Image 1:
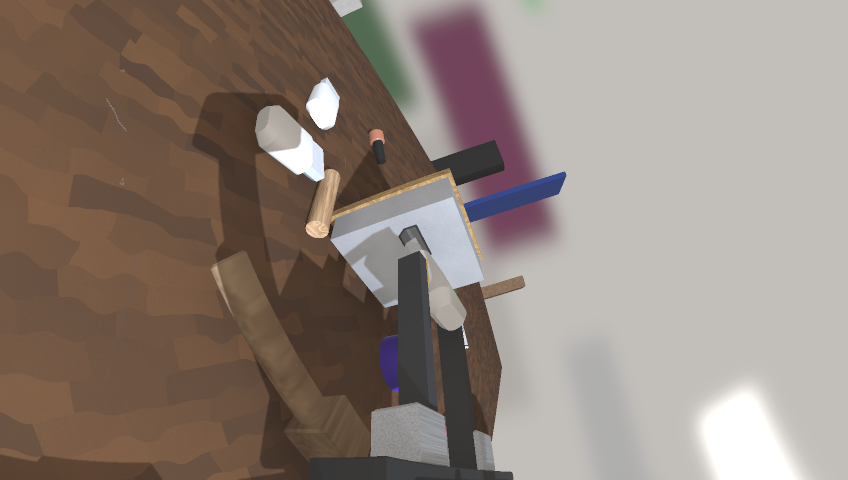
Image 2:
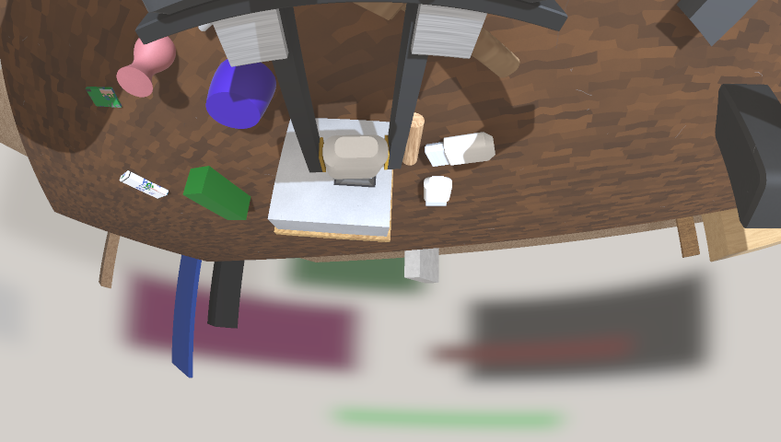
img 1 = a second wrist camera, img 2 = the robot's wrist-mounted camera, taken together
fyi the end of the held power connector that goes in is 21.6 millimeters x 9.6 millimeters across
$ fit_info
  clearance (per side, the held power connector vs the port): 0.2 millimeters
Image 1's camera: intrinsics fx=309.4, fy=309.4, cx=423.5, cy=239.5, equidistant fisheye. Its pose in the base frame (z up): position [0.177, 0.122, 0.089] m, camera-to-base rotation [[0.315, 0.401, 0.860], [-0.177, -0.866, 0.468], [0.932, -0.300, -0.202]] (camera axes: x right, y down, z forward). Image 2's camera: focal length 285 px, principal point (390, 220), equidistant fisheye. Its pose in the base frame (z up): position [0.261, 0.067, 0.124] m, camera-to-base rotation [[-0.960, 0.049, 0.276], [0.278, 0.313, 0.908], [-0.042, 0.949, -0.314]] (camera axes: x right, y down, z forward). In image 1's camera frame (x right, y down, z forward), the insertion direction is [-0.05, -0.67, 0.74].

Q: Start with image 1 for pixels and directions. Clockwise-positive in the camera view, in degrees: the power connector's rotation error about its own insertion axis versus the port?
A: -7°
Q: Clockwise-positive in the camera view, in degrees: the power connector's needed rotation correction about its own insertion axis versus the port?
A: 7°
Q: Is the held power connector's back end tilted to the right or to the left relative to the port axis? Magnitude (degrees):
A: Right, 14 degrees
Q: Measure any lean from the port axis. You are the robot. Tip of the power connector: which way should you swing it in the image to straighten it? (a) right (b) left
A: a
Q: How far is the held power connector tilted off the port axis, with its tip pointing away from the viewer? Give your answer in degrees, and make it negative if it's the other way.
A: 11
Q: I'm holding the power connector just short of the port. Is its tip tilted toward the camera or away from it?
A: Away from the camera.
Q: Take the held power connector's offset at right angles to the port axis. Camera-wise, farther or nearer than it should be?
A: Farther
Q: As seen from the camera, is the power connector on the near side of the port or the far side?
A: far
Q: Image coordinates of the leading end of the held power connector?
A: (417, 255)
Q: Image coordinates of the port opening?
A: (414, 243)
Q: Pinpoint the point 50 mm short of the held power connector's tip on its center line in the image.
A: (449, 317)
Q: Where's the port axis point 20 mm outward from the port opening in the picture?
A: (415, 269)
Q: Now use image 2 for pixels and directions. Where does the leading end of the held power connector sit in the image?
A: (352, 170)
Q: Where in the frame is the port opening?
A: (355, 176)
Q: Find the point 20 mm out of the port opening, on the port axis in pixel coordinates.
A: (354, 159)
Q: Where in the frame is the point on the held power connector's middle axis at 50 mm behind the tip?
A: (356, 147)
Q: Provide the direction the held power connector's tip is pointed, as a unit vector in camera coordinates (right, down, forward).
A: [-0.16, 0.01, 0.99]
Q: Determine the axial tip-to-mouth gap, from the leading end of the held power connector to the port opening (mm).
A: 8.9 mm
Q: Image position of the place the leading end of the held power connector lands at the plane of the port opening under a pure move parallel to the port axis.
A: (352, 177)
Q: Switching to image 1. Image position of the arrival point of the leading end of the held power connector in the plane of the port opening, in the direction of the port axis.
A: (416, 244)
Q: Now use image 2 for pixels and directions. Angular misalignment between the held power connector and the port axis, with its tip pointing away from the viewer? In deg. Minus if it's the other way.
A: 18
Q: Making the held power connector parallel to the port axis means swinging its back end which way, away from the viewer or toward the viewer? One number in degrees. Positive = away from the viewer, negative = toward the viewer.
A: 18
